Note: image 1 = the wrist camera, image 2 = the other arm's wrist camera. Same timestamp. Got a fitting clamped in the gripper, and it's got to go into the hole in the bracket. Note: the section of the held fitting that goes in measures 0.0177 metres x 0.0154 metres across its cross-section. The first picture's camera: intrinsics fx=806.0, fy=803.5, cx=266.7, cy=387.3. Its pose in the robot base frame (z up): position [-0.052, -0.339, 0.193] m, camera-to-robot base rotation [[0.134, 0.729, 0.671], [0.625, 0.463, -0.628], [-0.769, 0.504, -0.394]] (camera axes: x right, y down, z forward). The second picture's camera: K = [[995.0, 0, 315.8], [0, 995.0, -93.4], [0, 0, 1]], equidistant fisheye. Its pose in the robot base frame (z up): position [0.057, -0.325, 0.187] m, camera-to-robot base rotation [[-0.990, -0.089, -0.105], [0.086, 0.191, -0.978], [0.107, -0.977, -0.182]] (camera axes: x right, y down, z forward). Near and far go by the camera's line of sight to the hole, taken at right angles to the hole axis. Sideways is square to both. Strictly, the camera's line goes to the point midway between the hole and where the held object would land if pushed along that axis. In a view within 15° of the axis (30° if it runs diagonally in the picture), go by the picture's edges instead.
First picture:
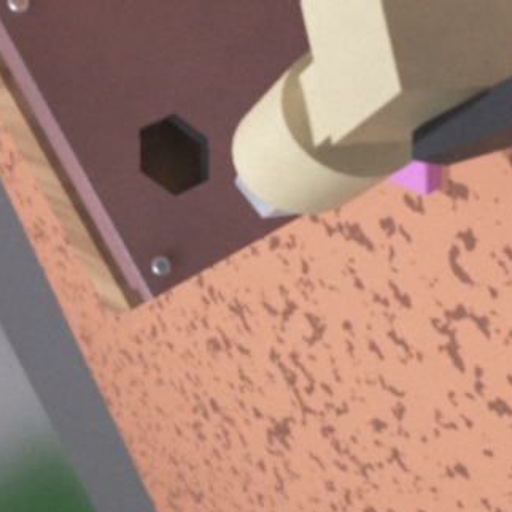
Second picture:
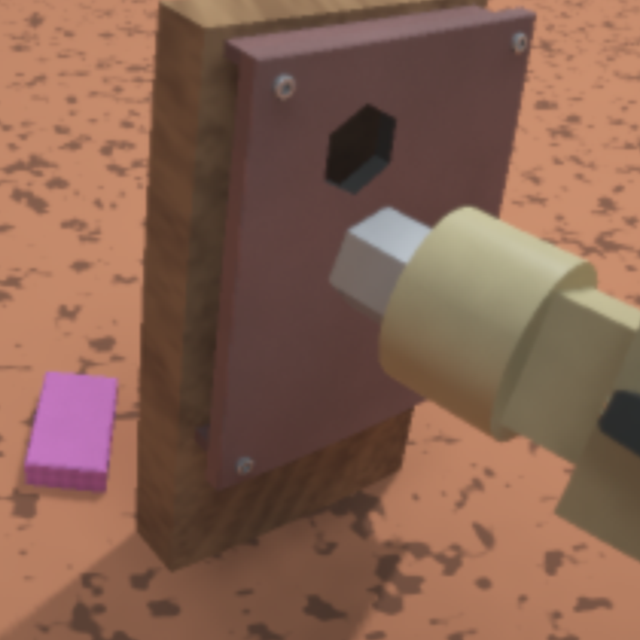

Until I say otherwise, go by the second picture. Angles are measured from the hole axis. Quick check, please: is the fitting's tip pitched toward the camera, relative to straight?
Yes
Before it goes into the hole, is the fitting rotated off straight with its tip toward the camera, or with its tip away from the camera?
It's rotated with its tip toward the camera.
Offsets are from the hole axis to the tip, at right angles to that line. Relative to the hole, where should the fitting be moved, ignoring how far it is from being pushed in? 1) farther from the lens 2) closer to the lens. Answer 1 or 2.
1
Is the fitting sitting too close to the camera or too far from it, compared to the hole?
Too close
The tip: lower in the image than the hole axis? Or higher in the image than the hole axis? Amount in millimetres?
15 mm lower
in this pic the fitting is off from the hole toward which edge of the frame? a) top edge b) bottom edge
b
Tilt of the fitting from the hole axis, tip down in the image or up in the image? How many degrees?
3° down
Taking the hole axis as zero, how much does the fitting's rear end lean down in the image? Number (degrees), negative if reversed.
-3
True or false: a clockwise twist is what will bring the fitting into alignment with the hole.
False
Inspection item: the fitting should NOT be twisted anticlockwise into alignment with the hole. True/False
False
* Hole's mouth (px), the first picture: [174, 154]
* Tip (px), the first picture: [273, 180]
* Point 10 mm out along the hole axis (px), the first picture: [191, 141]
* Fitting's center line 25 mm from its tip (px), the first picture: [330, 133]
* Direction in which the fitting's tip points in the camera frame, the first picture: [-0.40, 0.10, 0.91]
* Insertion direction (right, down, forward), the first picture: [-0.45, 0.02, 0.89]
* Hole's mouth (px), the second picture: [361, 149]
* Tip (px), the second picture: [366, 255]
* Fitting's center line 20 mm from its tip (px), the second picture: [463, 310]
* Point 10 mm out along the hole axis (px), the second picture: [398, 171]
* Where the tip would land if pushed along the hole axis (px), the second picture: [291, 204]
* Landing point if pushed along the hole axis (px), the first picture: [233, 201]
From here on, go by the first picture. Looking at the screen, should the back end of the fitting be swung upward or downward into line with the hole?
downward
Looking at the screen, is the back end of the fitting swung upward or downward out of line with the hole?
upward
